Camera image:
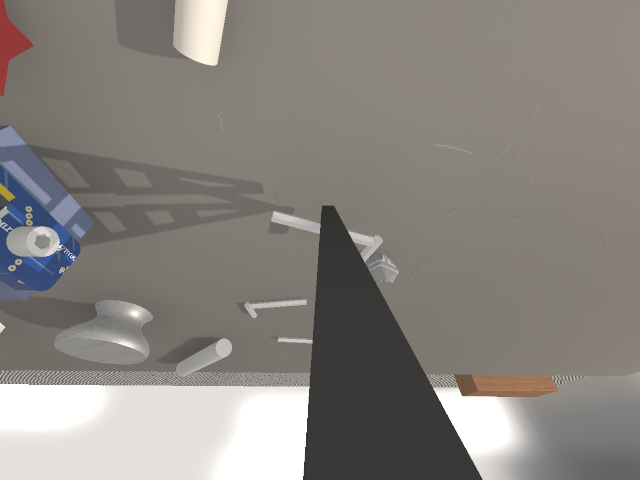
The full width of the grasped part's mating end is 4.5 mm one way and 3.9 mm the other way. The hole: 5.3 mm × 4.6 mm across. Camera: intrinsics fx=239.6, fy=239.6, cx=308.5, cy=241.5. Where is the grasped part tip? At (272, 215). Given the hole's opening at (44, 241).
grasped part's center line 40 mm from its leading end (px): (367, 240)
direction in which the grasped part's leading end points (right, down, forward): [-0.94, -0.23, -0.24]
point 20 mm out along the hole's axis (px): (102, 242)
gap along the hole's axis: 77.5 mm
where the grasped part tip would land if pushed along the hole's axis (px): (59, 214)
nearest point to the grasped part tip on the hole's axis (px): (269, 243)

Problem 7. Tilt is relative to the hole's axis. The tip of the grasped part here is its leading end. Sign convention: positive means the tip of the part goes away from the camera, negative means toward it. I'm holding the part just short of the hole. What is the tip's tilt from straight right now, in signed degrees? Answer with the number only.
-13

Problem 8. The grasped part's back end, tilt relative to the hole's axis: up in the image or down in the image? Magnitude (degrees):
down, 13 deg

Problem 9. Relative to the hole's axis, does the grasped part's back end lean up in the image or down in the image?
down

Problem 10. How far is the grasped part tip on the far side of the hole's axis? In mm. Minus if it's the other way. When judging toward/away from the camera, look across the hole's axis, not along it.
5.6

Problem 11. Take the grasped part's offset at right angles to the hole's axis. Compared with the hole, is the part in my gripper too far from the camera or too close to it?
It's too far from the camera.
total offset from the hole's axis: 11.3 mm
